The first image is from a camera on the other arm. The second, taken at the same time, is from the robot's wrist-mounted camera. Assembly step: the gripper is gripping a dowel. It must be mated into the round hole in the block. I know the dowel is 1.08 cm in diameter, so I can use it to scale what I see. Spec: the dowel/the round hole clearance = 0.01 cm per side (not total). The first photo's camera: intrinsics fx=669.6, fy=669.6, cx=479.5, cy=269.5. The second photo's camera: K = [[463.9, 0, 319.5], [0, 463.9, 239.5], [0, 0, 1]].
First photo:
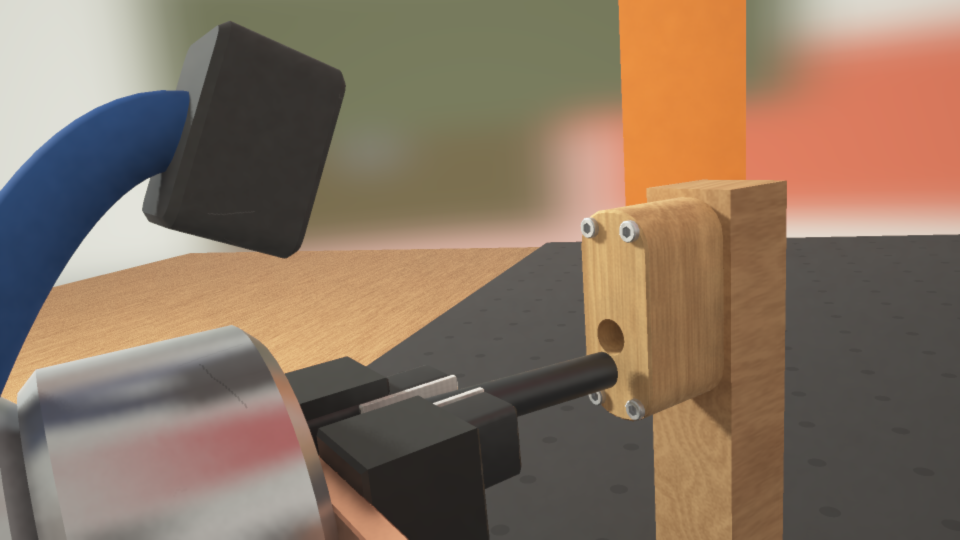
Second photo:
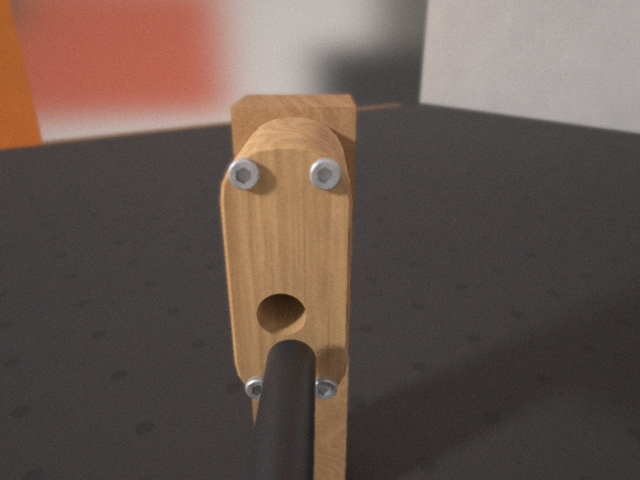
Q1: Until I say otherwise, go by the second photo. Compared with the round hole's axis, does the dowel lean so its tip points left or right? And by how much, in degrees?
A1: 0 degrees

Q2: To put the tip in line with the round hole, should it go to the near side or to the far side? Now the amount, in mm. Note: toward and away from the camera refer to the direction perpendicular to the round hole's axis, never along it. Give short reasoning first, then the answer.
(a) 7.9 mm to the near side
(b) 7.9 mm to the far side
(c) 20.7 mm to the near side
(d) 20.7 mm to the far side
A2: The second photo: tip at (291, 360), round hole at (281, 315)
The first photo: tip at (604, 369), round hole at (610, 337)
Let g be the gap along the axis, d the offset away from the second photo's camera, and s the offset to the right in the second photo
s ≈ 3.3 mm
In the second photo it looks 9.4 mm out along the axis: 0.55 g + 0.84 d - 0.02 s = 9.4
In the first photo it looks 8.5 mm across the axis (down is positive): 0.86 d + 0.51 s = 8.5
Solving: g = 5.1 mm, d = 7.9 mm
=> a

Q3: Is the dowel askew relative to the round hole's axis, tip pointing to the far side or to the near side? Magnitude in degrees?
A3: 2 degrees to the far side

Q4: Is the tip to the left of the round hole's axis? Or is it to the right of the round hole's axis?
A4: Right
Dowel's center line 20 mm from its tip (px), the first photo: (551, 385)
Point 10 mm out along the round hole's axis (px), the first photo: (585, 344)
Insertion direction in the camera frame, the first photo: [0.82, -0.17, 0.54]
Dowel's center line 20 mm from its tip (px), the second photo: (284, 427)
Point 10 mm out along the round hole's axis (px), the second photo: (277, 342)
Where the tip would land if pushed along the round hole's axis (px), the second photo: (292, 345)
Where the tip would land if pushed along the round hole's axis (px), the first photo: (617, 365)

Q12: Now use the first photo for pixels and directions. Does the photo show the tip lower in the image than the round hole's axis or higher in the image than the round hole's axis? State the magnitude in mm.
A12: 8.5 mm lower

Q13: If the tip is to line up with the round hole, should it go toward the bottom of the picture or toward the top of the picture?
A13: Up

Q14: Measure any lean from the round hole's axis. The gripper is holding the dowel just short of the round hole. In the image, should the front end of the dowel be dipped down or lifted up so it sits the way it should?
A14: up
